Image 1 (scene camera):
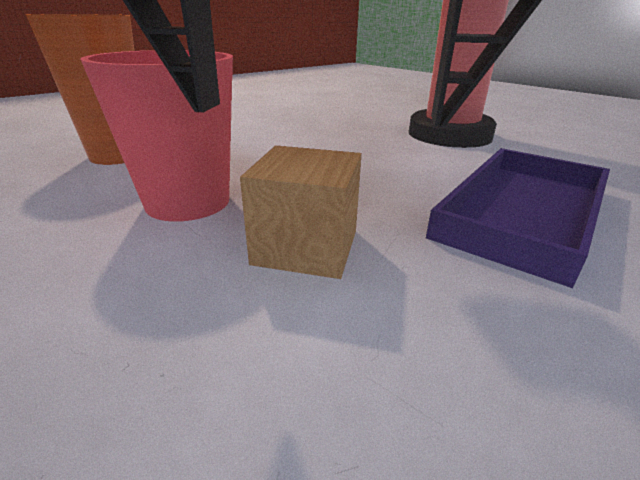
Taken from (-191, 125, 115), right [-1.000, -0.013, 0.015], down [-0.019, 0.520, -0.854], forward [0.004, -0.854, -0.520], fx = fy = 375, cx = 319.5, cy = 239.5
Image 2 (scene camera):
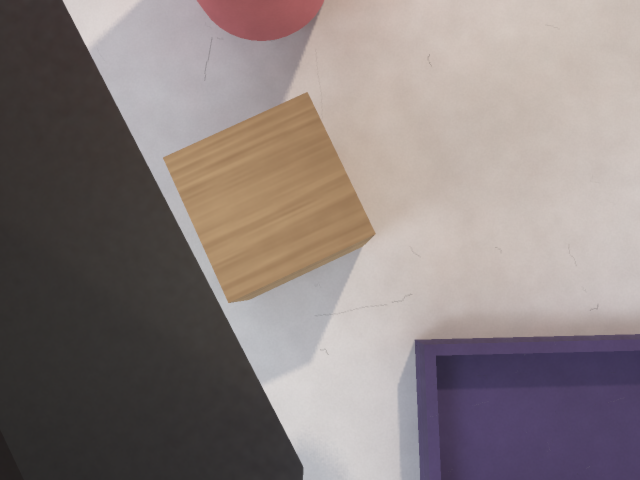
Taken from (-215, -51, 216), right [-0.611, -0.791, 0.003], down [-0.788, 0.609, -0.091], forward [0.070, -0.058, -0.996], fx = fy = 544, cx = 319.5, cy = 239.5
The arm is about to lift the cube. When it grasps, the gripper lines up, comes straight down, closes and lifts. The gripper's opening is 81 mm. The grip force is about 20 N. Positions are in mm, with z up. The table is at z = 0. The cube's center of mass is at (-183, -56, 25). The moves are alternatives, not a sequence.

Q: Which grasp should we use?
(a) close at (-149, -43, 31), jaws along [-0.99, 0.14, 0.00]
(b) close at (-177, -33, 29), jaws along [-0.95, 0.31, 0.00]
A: (b)

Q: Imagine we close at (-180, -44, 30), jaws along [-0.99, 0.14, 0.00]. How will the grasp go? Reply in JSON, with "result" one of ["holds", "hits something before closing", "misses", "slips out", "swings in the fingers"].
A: {"result": "holds"}

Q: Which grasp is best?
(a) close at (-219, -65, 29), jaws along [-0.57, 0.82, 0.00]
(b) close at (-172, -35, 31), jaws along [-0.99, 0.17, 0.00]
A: (b)

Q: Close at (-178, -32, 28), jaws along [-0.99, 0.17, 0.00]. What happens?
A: It's held firmly, and lifts cleanly.

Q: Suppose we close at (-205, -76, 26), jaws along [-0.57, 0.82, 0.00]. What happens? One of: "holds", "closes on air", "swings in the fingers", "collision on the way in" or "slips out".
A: slips out
